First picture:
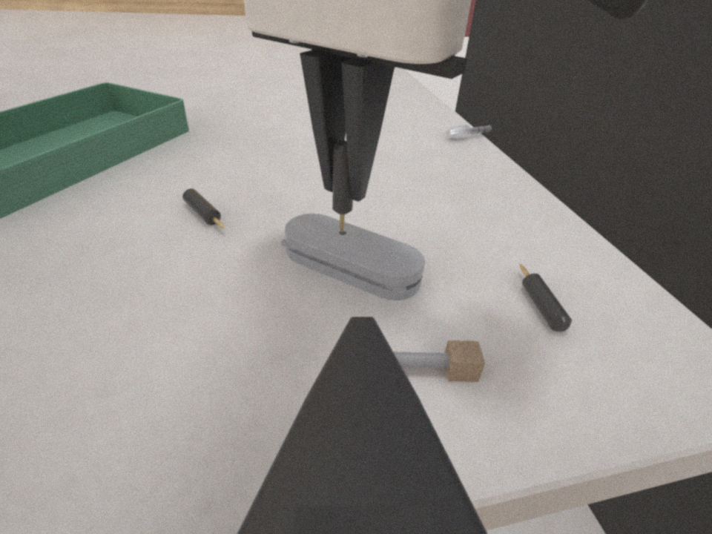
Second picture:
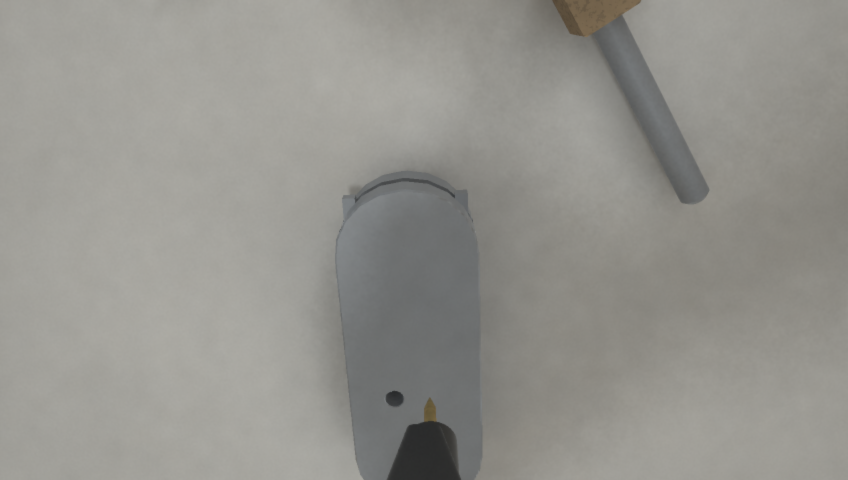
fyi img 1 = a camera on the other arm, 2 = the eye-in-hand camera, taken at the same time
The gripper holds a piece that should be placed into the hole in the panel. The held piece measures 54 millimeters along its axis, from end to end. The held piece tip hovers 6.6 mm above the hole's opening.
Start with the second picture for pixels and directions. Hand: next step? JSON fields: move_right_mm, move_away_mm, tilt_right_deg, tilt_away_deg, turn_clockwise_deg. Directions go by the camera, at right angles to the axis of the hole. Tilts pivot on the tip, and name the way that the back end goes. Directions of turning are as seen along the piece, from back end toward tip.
{"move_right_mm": -8.7, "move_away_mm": 5.2, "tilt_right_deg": 0, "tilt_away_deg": 0, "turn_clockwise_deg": 0}
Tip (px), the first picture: x=341, y=232
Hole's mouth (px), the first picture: x=342, y=232
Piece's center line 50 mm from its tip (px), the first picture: x=344, y=150
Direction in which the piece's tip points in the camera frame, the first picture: [-0.06, 0.79, 0.61]
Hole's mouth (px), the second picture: x=394, y=399
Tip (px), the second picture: x=429, y=398
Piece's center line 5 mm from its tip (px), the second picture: x=430, y=410
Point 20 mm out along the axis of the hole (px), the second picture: x=390, y=452
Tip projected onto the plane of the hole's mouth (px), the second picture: x=429, y=382
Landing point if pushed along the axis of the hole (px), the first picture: x=341, y=242
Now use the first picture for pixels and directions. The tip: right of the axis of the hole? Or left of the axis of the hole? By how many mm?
Left, 0.6 mm
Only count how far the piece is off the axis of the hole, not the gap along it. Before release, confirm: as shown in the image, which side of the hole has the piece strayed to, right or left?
Left
